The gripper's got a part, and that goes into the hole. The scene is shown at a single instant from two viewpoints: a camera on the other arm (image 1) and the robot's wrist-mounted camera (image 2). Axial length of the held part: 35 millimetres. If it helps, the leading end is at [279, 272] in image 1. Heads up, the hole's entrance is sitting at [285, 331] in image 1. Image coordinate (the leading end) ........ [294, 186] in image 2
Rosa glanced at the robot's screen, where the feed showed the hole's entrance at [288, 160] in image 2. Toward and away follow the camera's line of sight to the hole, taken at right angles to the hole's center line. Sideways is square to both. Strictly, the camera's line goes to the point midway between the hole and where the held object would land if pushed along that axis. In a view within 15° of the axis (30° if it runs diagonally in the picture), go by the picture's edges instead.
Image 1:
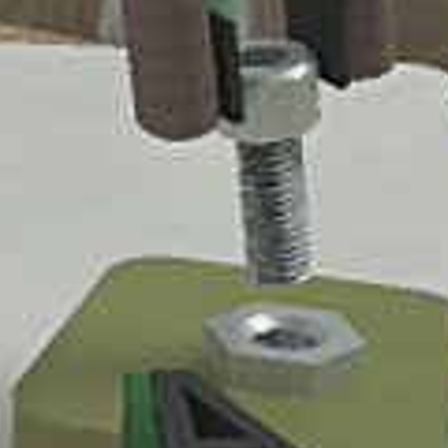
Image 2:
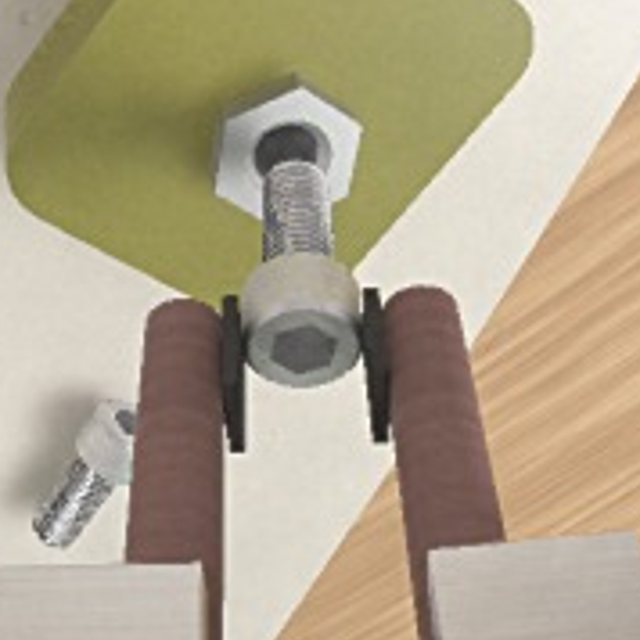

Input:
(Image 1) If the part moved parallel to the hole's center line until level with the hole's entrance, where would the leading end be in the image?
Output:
[274, 330]
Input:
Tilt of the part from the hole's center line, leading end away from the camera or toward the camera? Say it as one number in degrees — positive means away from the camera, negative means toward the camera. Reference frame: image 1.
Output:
10.0
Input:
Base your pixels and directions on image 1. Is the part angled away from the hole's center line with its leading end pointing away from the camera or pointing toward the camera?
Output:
Away
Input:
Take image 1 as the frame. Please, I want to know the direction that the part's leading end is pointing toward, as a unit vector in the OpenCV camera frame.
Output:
[0.14, 0.84, 0.53]
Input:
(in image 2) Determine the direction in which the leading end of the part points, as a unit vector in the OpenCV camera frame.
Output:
[-0.07, -0.58, 0.81]
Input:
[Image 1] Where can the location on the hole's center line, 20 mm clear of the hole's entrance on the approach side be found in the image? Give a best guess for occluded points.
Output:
[295, 206]
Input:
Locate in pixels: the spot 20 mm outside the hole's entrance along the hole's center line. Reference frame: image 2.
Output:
[321, 228]
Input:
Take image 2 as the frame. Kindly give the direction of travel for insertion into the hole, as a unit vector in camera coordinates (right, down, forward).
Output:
[-0.28, -0.50, 0.82]
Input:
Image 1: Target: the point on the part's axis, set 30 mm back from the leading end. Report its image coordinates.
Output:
[263, 89]
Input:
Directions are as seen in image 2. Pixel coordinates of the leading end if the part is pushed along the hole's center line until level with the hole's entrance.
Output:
[280, 155]
